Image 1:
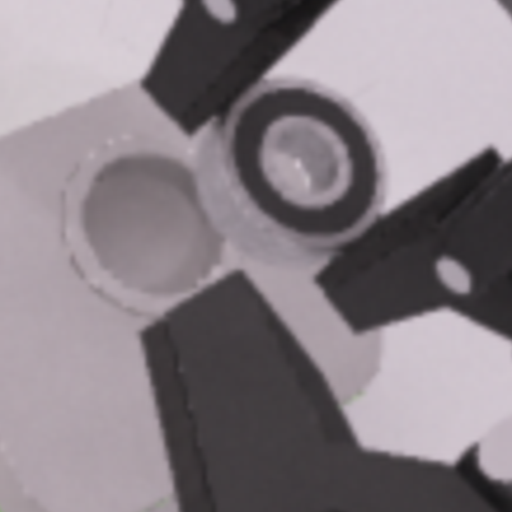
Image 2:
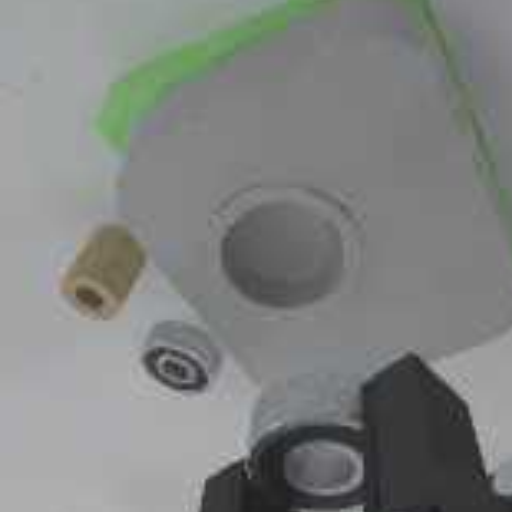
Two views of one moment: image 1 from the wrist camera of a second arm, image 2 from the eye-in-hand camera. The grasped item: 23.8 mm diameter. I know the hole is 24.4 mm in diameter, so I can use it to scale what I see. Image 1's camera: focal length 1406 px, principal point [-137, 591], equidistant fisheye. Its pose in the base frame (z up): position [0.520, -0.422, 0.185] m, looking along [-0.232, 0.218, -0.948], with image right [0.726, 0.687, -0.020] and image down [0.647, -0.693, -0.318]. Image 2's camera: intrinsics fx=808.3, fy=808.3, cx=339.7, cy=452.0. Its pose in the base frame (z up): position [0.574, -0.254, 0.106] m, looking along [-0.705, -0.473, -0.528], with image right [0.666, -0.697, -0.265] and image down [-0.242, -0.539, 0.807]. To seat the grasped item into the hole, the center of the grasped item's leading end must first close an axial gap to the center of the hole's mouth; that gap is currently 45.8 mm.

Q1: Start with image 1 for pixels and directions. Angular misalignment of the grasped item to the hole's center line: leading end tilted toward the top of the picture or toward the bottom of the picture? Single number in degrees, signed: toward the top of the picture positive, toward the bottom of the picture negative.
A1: 0

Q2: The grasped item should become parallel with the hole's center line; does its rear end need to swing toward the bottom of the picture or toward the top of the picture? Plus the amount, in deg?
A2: 0°

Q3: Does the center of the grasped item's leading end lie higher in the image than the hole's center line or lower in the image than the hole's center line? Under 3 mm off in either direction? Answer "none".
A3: Lower

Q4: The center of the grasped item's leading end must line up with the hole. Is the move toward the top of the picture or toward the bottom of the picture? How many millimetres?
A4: Up, 8.7 mm
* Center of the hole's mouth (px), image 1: [156, 223]
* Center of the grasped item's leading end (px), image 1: [278, 183]
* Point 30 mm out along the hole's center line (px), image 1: [223, 161]
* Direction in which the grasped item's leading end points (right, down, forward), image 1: [-0.12, 0.05, 0.99]
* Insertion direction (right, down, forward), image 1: [-0.12, 0.05, 0.99]
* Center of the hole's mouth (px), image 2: [284, 259]
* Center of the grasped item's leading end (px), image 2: [325, 426]
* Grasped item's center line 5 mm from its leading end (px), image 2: [325, 450]
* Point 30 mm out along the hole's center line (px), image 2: [276, 363]
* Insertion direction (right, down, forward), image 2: [0.00, -0.75, 0.66]
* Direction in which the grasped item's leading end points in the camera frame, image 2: [0.00, -0.75, 0.66]
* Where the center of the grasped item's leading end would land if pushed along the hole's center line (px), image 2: [328, 254]
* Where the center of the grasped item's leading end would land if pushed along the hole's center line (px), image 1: [165, 274]

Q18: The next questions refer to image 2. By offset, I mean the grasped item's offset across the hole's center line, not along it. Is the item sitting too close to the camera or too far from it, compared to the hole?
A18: Too close

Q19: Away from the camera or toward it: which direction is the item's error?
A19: Toward the camera.
